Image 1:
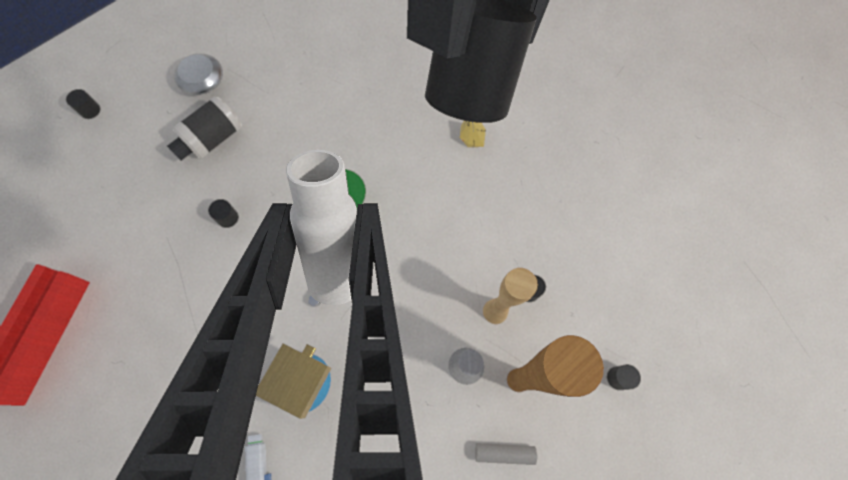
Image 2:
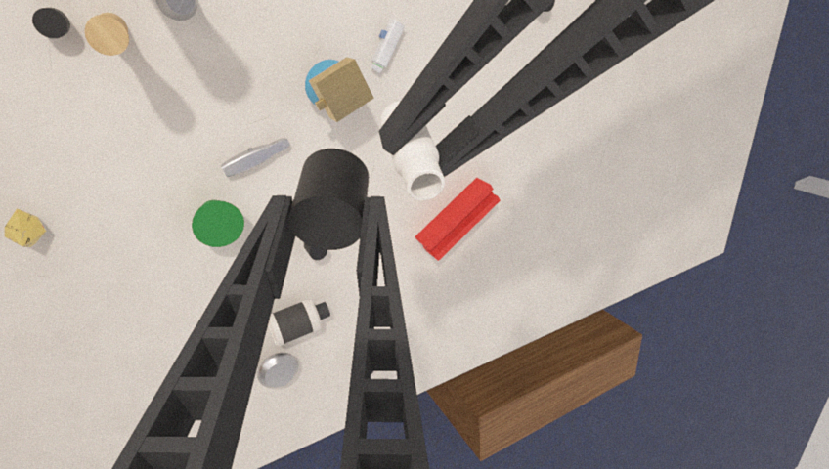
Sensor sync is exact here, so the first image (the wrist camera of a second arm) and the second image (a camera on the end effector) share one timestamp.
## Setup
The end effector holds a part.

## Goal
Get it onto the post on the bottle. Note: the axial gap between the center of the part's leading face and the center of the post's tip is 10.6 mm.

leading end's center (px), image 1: (466, 104)
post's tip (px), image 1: (315, 166)
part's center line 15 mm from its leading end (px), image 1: (484, 28)
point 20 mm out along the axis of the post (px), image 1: (299, 78)
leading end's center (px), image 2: (336, 175)
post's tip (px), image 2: (426, 186)
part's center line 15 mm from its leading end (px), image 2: (328, 213)
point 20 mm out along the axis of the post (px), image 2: (443, 230)
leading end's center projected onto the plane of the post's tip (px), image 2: (331, 151)
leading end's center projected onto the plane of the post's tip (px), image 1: (462, 146)
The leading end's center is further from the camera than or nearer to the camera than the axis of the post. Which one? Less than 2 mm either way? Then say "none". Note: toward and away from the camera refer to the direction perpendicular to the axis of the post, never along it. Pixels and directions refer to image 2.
nearer
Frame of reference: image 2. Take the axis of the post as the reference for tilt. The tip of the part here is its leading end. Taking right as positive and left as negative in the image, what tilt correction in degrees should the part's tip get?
-12.8°
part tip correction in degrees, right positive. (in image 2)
-12.8
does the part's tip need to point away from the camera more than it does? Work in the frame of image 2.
no
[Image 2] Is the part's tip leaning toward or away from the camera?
It's leaning away from the camera.
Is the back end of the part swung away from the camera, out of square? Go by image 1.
Yes
